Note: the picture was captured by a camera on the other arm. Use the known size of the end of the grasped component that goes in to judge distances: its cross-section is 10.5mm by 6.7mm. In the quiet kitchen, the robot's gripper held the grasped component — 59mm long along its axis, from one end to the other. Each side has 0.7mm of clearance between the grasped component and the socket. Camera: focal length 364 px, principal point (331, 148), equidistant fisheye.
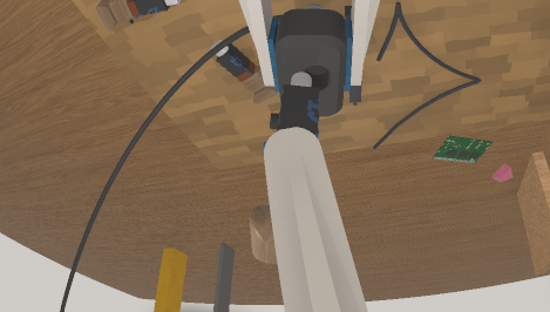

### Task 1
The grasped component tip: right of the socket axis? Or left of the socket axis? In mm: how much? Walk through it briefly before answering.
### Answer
Tip at (301, 83), socket at (316, 79)
Gap along the axis ≈ 0.5 mm
Pushed straight in, it lands at (301, 82)
Its miss has a component of 15.5 px left
Scale that way ≈ 3.02 px/mm
Offset = 15.5 / 3.02 = 5.1 mm
=> Left, 5.1 mm

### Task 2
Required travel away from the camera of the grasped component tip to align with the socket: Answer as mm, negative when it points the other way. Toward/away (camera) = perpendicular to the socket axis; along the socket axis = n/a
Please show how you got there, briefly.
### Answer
Tip at (301, 83), socket at (316, 79)
Gap along the axis ≈ 0.5 mm
Pushed straight in, it lands at (301, 82)
Its miss has a component of 3.2 px away from the camera
Scale that way ≈ 2.06 px/mm
Offset = 3.2 / 2.06 = 1.6 mm
=> -1.6

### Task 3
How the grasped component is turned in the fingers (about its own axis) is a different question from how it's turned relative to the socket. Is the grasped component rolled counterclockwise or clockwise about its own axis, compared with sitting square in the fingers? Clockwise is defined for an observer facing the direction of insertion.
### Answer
Clockwise

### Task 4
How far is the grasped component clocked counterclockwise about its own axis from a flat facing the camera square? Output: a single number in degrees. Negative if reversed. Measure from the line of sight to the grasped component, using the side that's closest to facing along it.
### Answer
-2

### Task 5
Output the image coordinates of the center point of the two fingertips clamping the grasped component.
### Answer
(292, 161)

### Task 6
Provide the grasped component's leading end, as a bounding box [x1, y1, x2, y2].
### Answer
[291, 72, 311, 93]

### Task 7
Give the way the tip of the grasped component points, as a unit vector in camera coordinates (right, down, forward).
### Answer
[0.00, -0.79, 0.61]

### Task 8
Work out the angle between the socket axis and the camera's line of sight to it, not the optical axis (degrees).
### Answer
46°
